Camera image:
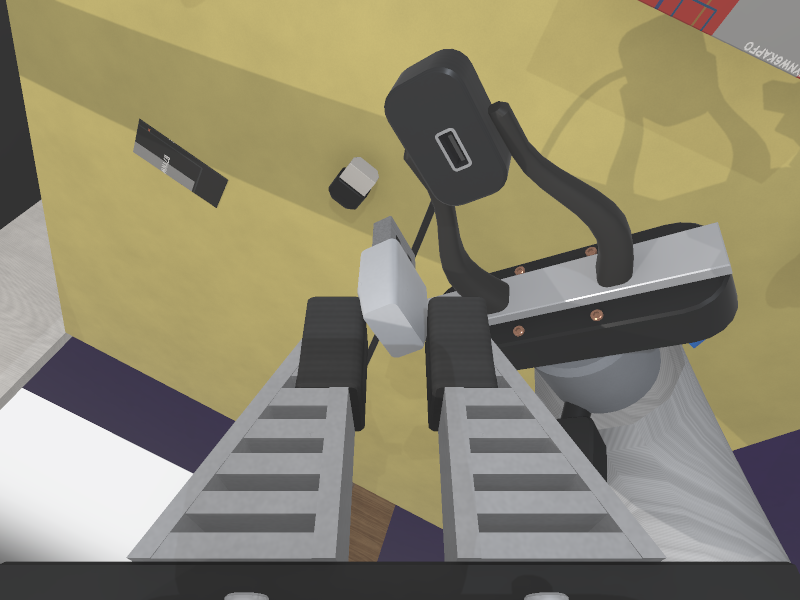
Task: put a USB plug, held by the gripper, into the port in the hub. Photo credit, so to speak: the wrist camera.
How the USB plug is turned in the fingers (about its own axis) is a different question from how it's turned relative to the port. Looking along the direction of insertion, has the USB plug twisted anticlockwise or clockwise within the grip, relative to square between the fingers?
anticlockwise

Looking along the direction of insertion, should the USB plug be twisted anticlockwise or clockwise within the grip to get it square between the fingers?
clockwise

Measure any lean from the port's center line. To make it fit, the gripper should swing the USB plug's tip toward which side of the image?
Right

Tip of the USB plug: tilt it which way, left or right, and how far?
12° to the right

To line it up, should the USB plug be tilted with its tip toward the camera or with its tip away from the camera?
Tilt it 10° with its tip toward the camera.

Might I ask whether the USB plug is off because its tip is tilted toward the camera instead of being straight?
No

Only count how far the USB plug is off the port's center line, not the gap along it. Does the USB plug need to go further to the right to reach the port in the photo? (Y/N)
Y

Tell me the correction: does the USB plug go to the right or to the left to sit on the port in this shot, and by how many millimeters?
To the right, 6.1 millimeters

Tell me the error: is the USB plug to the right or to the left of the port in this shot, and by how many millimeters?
To the left, 6.1 millimeters

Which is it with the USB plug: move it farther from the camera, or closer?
Move it farther from the camera, 8.8 mm.

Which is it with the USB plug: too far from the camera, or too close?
Too close to the camera, 8.8 mm.

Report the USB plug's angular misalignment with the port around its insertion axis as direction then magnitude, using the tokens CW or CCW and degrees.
CW 4

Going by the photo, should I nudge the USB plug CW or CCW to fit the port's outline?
Nudge it 4° CCW.

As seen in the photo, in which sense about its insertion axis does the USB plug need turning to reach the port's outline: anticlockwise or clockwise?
anticlockwise
